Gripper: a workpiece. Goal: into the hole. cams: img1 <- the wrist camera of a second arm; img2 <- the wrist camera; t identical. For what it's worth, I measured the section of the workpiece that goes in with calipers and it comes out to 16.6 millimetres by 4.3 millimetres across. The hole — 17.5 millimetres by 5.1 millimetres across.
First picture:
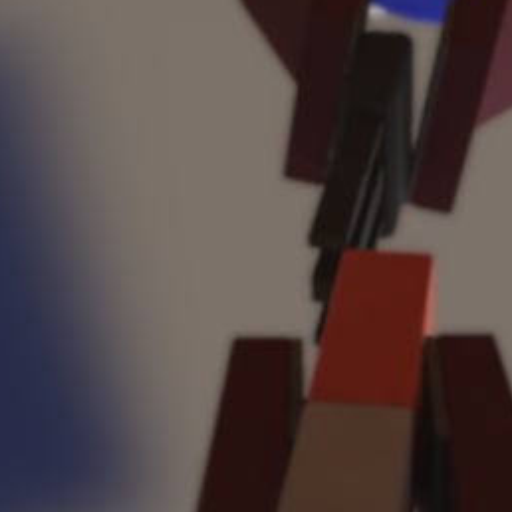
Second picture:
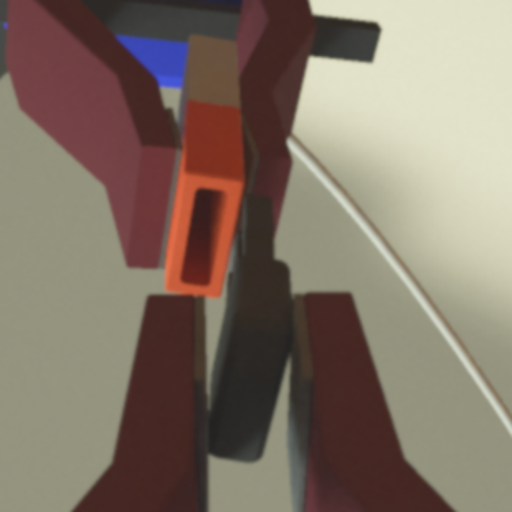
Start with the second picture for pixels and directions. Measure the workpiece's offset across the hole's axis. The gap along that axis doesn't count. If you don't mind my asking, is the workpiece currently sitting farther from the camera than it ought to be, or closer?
closer
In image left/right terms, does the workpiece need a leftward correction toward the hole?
Yes
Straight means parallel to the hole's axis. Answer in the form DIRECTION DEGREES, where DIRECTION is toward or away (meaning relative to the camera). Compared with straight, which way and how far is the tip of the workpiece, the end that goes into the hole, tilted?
away 5
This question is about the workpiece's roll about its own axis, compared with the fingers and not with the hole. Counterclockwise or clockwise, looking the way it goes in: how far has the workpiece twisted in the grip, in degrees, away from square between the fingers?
clockwise, 11 degrees
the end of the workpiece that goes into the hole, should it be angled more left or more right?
left
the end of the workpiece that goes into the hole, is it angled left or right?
right
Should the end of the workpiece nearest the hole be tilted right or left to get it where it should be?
left
